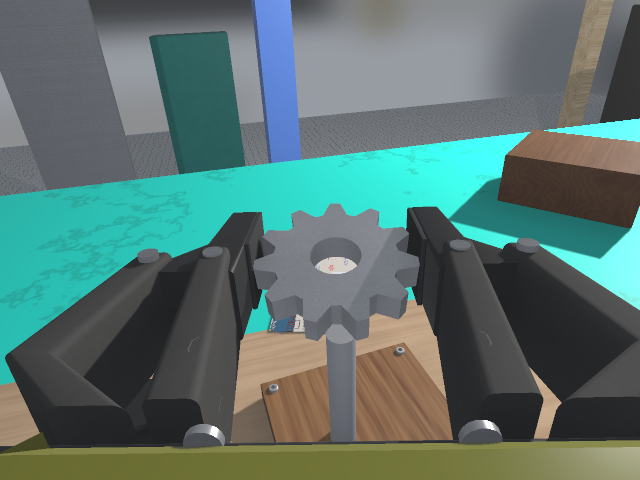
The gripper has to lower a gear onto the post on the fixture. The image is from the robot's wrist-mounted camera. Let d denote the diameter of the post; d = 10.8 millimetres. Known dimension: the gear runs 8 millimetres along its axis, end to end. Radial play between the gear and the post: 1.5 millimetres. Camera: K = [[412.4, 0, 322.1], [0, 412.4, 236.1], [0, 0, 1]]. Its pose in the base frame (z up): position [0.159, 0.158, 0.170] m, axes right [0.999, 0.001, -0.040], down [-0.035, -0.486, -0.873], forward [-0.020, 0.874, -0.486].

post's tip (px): [340, 333]
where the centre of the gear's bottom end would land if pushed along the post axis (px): [338, 366]
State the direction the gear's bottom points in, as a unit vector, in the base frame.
[0.01, 0.24, -0.97]
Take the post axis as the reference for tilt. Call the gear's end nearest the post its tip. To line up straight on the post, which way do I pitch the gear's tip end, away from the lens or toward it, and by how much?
Toward the lens, 14°
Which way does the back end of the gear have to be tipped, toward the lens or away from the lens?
Away from the lens
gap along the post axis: 36.2 mm
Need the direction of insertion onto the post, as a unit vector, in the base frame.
[0.00, 0.00, -1.00]
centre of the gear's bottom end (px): [336, 274]
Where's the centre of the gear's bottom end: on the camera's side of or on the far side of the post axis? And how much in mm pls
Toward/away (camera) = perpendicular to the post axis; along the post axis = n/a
camera's side, 15.9 mm
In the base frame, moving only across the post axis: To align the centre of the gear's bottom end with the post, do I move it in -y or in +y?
+y
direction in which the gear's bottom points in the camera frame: [0.04, 0.73, 0.68]
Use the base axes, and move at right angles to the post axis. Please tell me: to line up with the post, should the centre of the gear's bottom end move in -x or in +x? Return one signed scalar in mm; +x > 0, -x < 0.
1.2
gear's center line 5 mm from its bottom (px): [335, 262]
